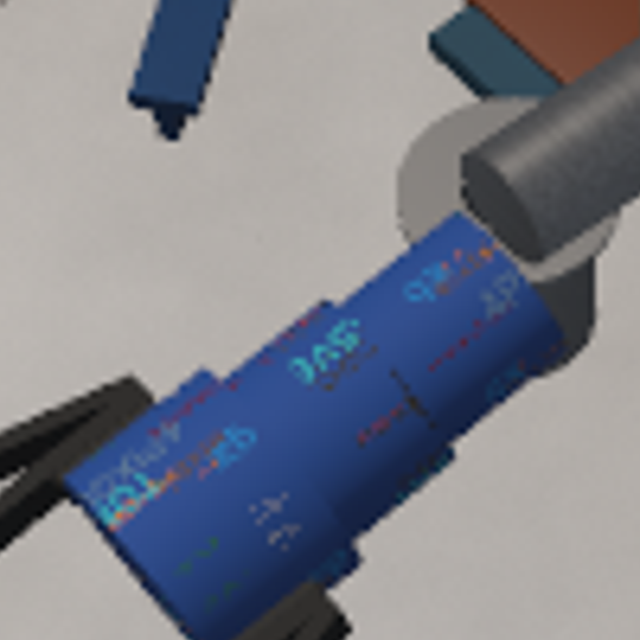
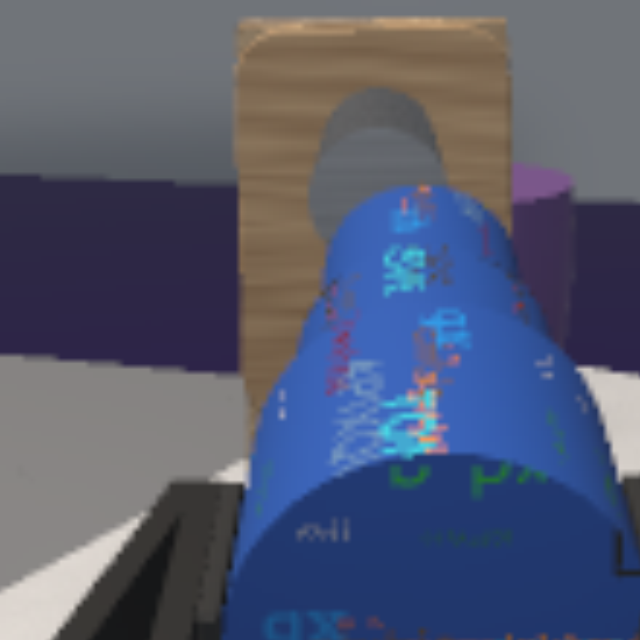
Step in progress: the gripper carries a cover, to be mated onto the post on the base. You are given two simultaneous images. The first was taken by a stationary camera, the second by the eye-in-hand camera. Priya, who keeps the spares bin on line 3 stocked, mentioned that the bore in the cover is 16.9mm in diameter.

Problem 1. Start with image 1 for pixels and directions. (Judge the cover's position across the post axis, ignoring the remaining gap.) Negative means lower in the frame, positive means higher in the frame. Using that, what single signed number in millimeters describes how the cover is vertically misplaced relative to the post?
-8.0 mm
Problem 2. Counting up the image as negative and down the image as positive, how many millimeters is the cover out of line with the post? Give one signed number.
+8.0 mm
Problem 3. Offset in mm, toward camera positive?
-5.1 mm
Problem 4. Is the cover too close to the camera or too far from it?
Too far
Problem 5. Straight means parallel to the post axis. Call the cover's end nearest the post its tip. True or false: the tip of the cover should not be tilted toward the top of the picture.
True
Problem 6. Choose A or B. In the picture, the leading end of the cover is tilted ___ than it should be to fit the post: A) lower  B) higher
B
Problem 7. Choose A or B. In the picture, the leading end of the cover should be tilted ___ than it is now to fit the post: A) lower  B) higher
A
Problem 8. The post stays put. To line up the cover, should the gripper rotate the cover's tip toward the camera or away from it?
Rotate the tip 10° away from the camera.
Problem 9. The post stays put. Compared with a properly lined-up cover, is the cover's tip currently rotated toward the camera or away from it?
The tip is rotated 10° toward the camera.
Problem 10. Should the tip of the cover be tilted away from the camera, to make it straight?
Yes
